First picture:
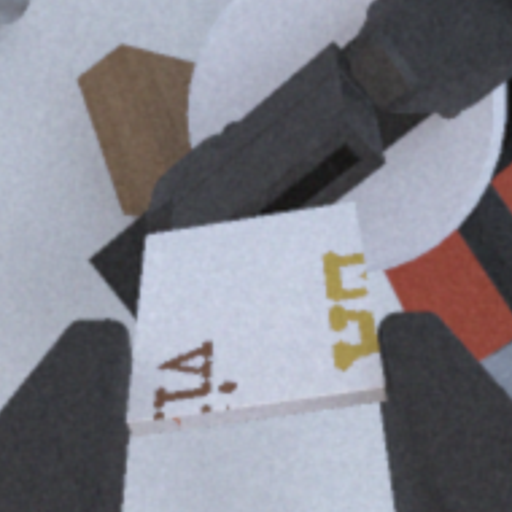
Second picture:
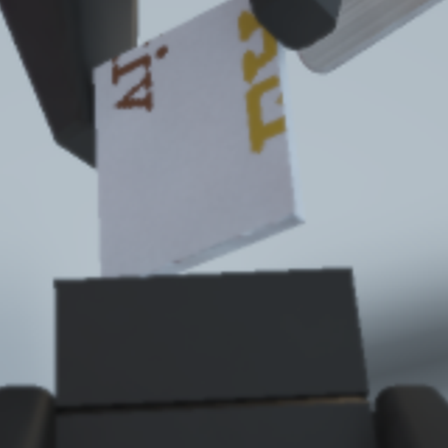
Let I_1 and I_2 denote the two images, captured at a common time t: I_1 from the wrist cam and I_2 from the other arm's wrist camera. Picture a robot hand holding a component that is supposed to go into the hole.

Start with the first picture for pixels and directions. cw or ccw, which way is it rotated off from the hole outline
cw
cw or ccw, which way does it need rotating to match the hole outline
ccw
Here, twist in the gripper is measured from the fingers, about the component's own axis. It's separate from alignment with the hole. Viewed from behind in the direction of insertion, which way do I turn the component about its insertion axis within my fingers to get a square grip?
Clockwise
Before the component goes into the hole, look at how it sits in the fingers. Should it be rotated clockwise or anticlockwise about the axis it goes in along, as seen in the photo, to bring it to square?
It should be rotated clockwise.
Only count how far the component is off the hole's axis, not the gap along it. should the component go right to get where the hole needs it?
yes
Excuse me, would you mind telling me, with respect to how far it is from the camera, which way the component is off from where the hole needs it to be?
Too near the camera
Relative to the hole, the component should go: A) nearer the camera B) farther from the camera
B
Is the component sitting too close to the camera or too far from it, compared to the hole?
Too close
